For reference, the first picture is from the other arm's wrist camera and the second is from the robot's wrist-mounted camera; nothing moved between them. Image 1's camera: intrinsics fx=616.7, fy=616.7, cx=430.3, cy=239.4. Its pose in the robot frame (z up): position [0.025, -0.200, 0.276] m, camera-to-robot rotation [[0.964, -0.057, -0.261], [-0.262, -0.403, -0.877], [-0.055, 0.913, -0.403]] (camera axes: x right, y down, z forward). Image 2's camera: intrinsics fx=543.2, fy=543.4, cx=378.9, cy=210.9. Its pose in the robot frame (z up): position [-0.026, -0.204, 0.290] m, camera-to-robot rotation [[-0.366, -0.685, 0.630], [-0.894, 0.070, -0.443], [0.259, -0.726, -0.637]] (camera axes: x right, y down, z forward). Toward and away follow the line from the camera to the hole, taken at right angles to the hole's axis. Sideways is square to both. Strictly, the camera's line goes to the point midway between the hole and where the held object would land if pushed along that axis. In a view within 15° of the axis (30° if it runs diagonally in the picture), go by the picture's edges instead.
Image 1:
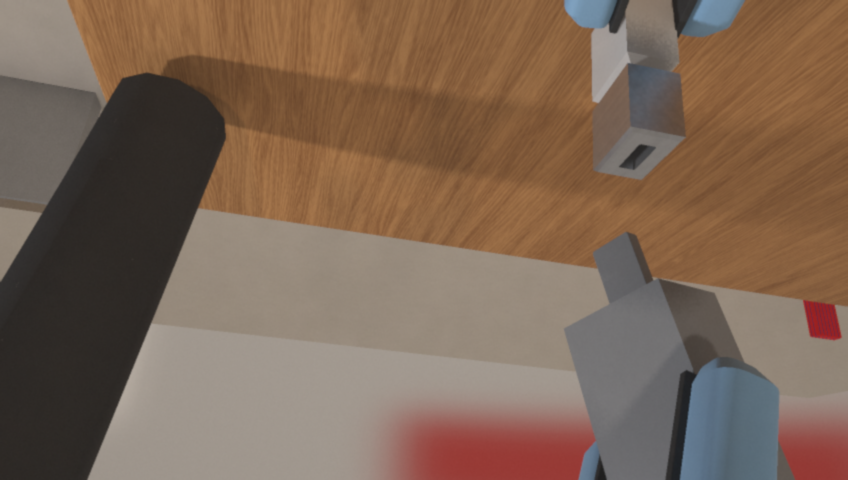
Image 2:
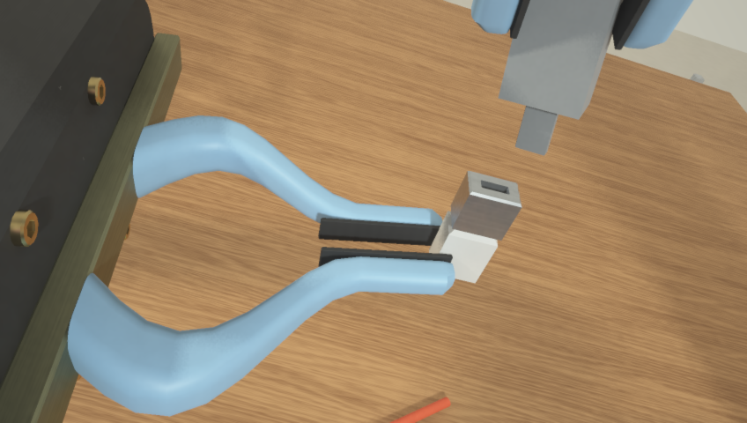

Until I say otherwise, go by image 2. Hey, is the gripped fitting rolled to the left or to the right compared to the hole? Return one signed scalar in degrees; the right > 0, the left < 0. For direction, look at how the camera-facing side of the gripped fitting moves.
-27
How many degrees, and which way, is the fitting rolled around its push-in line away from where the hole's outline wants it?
27° clockwise.
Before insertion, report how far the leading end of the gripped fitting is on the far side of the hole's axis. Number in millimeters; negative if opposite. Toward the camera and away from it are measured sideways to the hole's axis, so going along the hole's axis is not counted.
-2.0
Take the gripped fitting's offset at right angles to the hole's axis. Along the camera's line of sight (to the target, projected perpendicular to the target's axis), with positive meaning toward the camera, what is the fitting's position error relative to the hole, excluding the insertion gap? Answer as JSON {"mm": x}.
{"mm": 2.0}
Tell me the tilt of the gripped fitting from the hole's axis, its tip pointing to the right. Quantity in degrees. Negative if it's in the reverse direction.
13
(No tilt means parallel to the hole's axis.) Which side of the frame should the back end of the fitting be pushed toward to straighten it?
Right
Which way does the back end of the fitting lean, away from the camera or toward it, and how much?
Away from the camera, 9 degrees.
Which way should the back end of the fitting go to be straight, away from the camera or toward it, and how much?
Toward the camera, 9 degrees.
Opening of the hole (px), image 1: [637, 157]
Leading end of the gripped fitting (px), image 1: [613, 243]
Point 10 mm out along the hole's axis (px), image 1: [640, 234]
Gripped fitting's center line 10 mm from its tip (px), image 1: [643, 326]
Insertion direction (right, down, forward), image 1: [0.10, -0.91, 0.41]
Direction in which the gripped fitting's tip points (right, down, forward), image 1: [-0.16, -0.86, 0.49]
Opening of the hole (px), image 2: [495, 187]
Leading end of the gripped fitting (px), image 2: [530, 149]
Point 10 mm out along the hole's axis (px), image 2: [519, 143]
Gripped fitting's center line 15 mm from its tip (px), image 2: [557, 57]
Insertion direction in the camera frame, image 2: [-0.26, 0.70, 0.67]
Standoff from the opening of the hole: 11.1 mm
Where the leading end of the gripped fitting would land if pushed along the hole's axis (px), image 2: [502, 198]
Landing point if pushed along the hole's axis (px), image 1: [611, 158]
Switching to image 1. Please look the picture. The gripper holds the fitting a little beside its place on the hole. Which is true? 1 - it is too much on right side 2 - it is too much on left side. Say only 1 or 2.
2
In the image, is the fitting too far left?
Yes
